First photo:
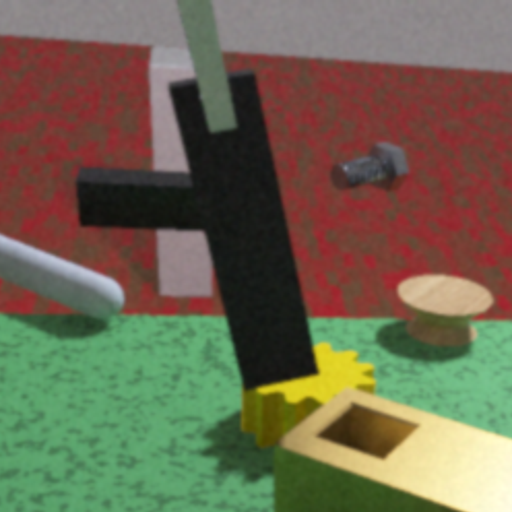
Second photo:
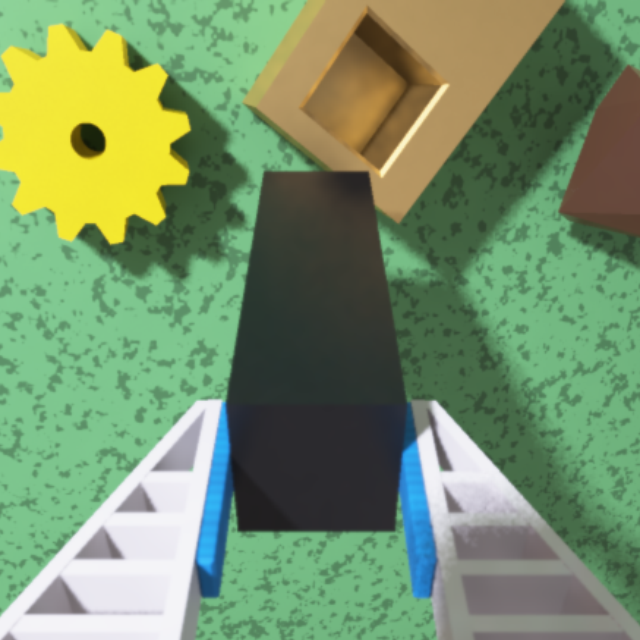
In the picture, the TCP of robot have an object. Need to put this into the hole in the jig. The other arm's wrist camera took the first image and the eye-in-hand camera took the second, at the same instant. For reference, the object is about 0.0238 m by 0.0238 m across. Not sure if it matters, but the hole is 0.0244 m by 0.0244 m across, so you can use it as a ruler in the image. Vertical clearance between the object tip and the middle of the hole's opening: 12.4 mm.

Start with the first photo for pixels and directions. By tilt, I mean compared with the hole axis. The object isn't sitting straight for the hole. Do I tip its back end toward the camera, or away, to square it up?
Toward
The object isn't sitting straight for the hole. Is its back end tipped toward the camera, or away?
Away
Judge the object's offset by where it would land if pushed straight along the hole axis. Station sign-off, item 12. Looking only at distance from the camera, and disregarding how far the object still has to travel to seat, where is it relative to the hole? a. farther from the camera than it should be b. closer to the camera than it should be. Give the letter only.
a
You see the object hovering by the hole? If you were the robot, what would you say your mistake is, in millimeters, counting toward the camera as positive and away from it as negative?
-12.5 mm
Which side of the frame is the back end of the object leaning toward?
Left
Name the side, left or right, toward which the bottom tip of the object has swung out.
right
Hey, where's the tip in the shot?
[278, 371]
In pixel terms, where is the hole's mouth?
[366, 429]
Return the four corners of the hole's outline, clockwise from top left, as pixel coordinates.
[313, 434], [351, 403], [417, 425], [382, 458]
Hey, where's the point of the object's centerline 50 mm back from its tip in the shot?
[242, 214]
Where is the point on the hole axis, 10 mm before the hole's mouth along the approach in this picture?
[368, 402]
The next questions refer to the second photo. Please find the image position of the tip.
[316, 222]
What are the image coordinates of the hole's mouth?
[374, 95]
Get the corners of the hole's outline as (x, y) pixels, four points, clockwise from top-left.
[367, 12], [443, 85], [381, 171], [304, 106]
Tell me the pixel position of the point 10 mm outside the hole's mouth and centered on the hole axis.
[385, 96]
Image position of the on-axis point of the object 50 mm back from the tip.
[316, 331]
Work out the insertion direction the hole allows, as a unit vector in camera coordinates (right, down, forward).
[-0.18, -0.44, 0.88]
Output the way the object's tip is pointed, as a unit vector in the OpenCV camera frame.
[0.00, -0.63, 0.77]
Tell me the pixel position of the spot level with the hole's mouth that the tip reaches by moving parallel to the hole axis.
[307, 213]
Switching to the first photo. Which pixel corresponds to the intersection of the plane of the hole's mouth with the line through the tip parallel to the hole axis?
[278, 405]
